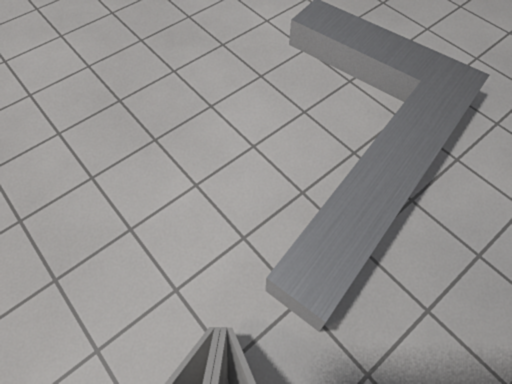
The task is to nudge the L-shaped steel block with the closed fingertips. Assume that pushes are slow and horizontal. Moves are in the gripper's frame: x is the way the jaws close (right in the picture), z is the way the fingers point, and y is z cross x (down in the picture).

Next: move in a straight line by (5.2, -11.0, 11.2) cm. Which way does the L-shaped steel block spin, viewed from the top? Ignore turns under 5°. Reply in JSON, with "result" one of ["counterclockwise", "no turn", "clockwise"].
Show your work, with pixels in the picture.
The push goes from (221, 353) to (344, 11).
In the picture, it goes mostly up.
The center of mass is at (378, 123).
The push's line passes left of the center of mass.
Pushing up, left of the center of mass, turns it clockwise.
Answer: {"result": "clockwise"}
